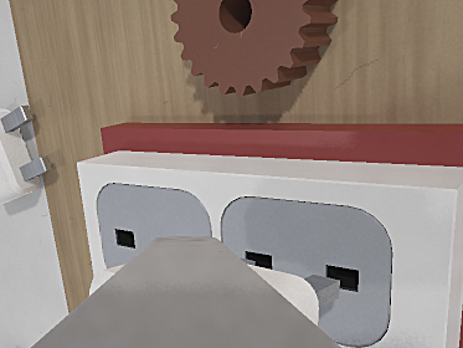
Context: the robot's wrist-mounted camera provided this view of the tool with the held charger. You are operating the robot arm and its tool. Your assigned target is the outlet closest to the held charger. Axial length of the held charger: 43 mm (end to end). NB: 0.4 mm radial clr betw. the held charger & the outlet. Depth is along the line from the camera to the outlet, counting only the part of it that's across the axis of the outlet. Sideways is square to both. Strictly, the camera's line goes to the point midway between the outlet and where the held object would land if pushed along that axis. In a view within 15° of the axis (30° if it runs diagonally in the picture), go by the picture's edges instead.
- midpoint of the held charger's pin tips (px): [283, 275]
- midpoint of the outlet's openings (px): [298, 270]
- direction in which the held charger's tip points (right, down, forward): [0.67, -0.15, 0.72]
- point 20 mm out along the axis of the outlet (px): [258, 303]
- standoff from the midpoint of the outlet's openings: 8 mm
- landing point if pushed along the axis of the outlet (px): [297, 263]
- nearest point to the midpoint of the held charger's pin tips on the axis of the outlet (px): [284, 282]
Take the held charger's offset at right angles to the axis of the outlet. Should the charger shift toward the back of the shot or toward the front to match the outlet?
Toward the back
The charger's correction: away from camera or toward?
Away from the camera.
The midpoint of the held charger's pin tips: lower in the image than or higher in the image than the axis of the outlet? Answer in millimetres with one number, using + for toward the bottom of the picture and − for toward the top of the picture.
-1
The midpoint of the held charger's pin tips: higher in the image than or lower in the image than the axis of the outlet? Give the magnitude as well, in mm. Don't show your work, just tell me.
higher, 1 mm
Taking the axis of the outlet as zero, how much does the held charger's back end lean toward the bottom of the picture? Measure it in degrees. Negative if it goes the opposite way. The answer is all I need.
-9.7
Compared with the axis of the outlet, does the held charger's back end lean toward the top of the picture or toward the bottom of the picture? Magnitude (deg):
up, 9.7°
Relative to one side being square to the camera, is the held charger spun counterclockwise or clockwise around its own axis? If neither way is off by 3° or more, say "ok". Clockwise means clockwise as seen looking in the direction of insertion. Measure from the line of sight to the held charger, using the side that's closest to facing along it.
clockwise
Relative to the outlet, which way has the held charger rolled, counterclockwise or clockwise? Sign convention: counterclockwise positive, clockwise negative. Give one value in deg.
+0.1
